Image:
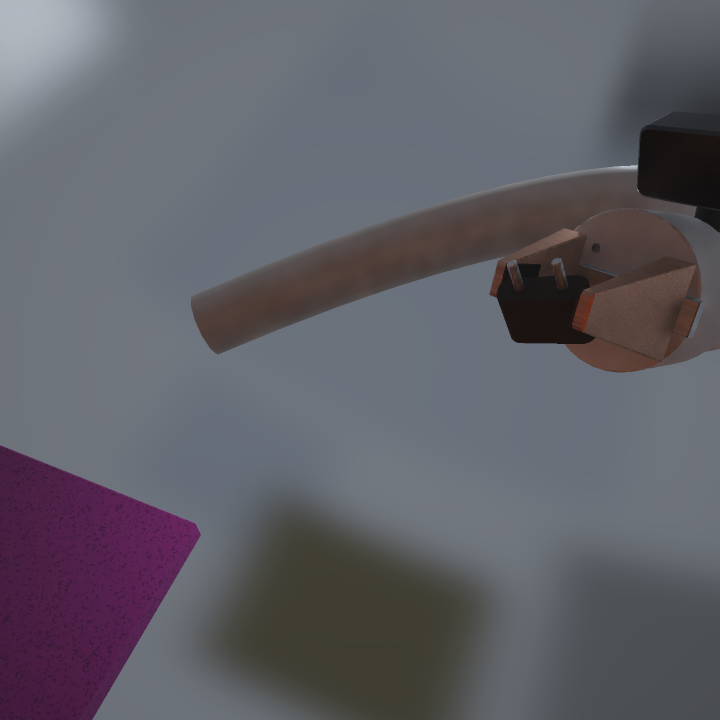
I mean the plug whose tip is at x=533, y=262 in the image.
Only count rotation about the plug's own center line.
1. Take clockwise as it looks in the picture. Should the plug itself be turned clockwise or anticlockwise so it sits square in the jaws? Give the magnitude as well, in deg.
Clockwise, 27°
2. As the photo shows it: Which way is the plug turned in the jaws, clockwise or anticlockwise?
Anticlockwise
